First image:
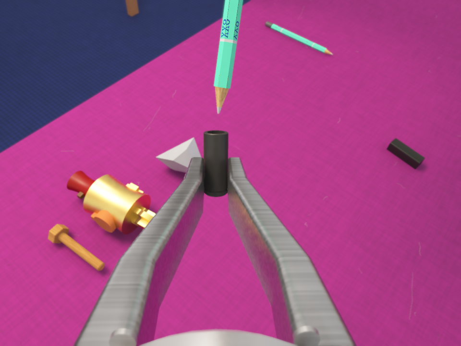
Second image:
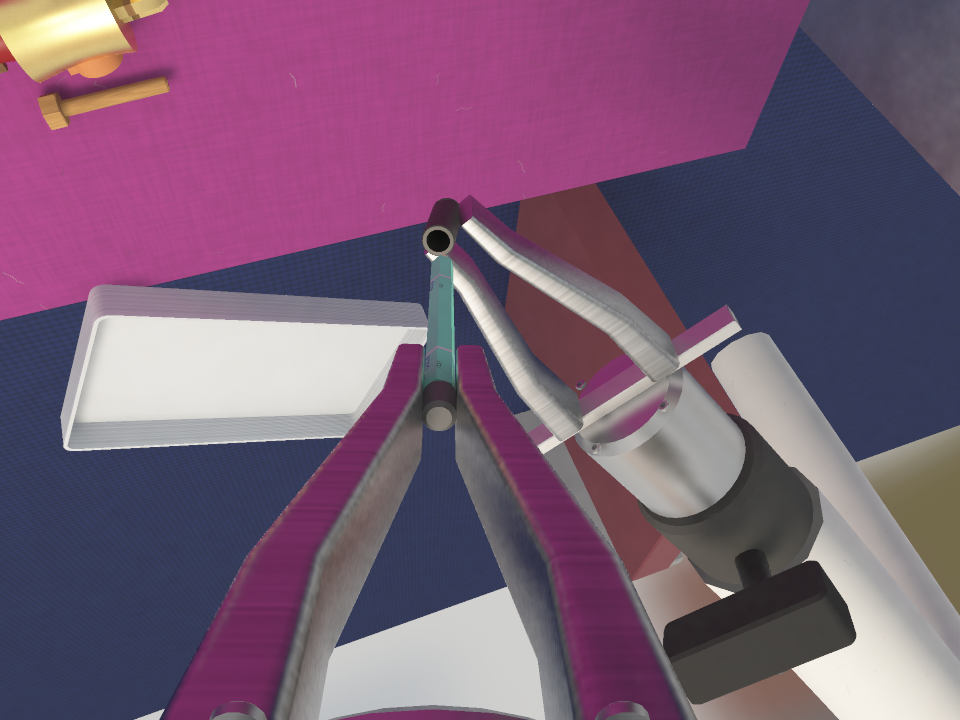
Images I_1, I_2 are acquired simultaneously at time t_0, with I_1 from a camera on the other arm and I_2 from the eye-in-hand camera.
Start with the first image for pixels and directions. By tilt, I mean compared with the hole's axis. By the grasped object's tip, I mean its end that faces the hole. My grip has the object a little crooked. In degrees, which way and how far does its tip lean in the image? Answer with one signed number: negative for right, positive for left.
8°

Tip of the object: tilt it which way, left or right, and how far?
8° to the right

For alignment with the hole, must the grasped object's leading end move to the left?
Yes

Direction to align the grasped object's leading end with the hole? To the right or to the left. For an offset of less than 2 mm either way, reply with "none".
none

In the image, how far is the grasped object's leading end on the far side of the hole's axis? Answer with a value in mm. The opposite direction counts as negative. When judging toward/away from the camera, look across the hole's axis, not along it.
-2.6

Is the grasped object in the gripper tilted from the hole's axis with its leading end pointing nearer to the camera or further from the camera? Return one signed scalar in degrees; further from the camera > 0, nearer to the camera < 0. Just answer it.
0

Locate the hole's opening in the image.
(215, 132)

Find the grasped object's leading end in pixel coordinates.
(218, 113)

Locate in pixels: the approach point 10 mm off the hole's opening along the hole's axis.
(216, 110)

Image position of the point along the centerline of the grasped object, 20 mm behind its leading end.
(224, 67)

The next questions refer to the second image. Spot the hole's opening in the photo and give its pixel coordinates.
(438, 241)

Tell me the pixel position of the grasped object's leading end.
(442, 254)

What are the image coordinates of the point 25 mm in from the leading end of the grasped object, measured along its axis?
(442, 279)

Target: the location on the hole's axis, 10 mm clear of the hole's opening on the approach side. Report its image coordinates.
(434, 252)

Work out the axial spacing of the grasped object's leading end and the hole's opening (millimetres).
8.8

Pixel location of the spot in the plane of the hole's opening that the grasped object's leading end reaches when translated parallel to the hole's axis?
(445, 244)

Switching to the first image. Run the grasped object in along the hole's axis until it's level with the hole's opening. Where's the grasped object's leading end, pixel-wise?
(218, 133)

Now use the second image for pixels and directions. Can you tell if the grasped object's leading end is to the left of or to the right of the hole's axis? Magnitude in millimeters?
2.8 mm right

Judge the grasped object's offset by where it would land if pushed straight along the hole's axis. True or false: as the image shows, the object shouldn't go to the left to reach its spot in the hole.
False
